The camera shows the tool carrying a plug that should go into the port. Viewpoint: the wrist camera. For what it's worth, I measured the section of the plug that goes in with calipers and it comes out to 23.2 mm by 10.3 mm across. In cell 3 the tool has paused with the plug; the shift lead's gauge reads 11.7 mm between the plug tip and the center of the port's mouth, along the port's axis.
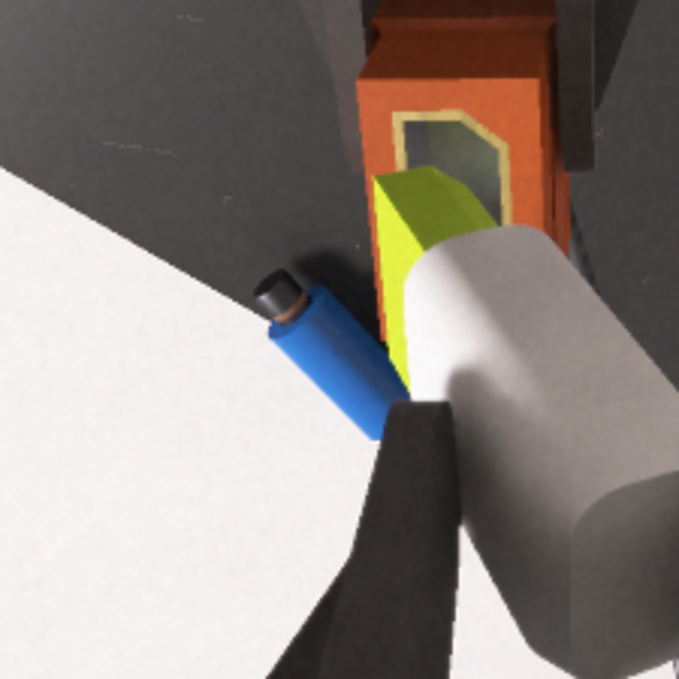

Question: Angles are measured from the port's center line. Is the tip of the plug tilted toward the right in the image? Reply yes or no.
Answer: no
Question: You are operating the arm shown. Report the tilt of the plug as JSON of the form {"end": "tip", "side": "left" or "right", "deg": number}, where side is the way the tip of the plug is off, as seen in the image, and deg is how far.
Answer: {"end": "tip", "side": "left", "deg": 26.6}
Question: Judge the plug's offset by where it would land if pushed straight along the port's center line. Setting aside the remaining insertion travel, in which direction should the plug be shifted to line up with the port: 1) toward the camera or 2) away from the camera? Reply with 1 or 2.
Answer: 1
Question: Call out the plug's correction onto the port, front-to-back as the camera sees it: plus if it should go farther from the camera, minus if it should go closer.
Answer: -0.7 mm
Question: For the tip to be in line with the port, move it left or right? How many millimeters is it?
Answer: Right, 2.0 mm
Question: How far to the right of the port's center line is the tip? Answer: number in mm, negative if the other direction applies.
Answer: -2.0
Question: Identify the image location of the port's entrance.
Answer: (456, 215)
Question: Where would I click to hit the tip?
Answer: (425, 258)
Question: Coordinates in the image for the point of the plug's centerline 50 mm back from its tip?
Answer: (622, 552)
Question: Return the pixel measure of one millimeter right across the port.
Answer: 8.5
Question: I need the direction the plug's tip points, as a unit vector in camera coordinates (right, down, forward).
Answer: [-0.42, -0.49, 0.76]
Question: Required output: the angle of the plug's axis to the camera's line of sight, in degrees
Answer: 35.7 degrees
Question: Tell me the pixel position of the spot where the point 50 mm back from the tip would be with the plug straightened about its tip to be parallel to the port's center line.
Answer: (342, 536)
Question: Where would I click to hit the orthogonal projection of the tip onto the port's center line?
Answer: (444, 258)
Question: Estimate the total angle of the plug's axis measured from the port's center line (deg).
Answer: 26.6 degrees
